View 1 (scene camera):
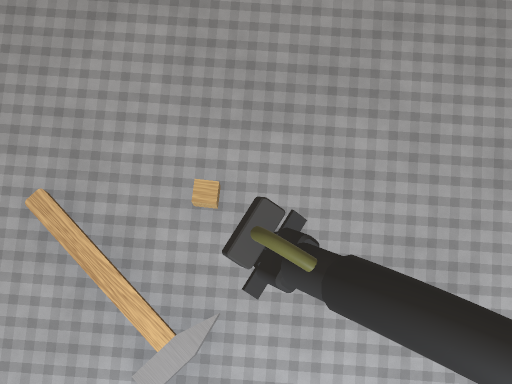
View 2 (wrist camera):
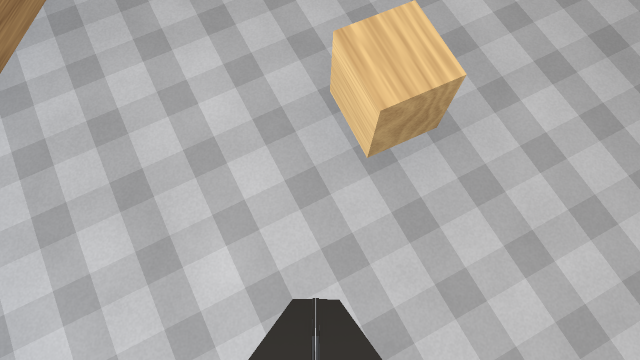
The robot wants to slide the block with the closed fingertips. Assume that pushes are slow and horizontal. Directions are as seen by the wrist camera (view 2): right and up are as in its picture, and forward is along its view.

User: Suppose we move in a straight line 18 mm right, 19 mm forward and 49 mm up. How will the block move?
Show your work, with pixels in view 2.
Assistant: The push goes from [315, 311] to [376, 127].
In view 2, it goes mostly up.
The center of mass is at [389, 83]. Projected to the push's height, it's at [386, 95].
The push's line passes through the center of mass.
Pushing up, through the center of mass, slides it with almost no turn.
Answer: It slides along with almost no turn.
